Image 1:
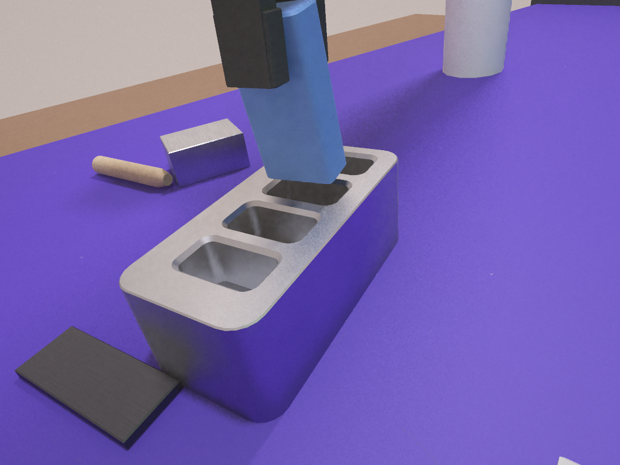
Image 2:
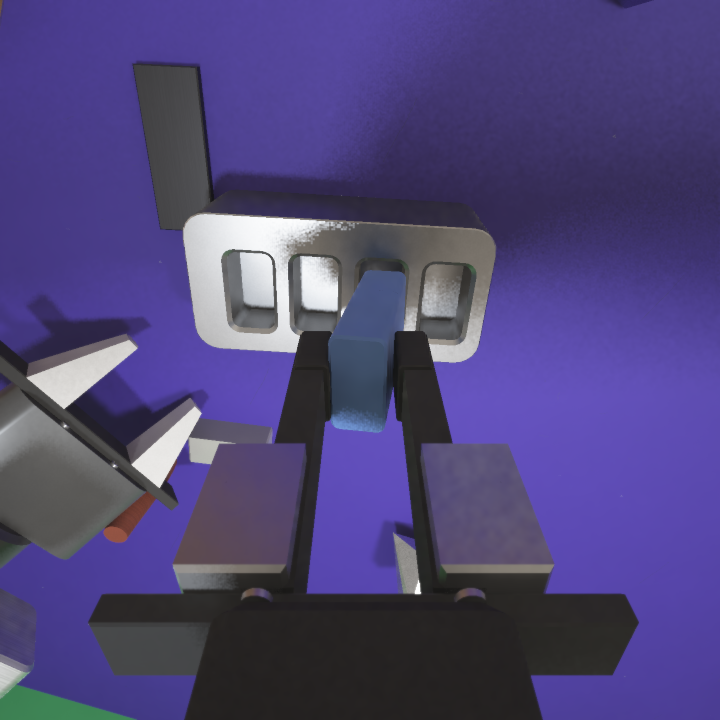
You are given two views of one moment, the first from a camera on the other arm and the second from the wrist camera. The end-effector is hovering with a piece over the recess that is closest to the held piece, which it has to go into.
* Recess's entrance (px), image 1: (306, 187)
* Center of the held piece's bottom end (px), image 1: (306, 171)
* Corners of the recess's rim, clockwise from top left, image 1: (262, 191), (285, 172), (351, 183), (330, 204)
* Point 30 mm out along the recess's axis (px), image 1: (297, 124)
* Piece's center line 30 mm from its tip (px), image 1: (290, 108)
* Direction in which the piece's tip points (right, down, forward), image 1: [0.21, 0.76, 0.62]
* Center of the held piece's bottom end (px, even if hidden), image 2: (383, 308)
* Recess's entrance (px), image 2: (379, 301)
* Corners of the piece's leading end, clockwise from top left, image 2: (365, 271), (404, 273), (401, 343), (365, 341)
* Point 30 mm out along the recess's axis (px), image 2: (379, 331)
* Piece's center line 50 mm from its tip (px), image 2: (365, 361)
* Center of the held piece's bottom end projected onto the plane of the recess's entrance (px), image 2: (383, 301)
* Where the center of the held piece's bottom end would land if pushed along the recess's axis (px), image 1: (308, 185)
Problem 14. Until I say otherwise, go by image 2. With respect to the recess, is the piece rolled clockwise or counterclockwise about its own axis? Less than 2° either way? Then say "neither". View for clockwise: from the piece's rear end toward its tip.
Counterclockwise
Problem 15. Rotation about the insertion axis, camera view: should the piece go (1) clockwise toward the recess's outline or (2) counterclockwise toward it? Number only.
1
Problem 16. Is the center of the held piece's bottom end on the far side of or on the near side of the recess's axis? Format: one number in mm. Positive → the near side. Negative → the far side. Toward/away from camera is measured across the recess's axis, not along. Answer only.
-0.2
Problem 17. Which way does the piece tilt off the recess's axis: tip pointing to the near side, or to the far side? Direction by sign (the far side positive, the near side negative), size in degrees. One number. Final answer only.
2
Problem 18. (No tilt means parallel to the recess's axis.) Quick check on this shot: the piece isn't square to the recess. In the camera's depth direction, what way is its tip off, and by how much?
Away from the camera, 2°
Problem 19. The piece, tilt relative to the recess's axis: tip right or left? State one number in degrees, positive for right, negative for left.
7
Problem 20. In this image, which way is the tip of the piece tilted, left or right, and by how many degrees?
Right, 7 degrees
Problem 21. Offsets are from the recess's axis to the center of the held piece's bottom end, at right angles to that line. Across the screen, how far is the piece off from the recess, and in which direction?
1.8 mm to the right
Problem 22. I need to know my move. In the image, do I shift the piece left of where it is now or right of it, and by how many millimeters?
Left of it, 1.8 mm
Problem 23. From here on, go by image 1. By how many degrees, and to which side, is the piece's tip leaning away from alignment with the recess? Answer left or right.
6 degrees, right
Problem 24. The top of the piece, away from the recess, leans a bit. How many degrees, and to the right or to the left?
6° to the left
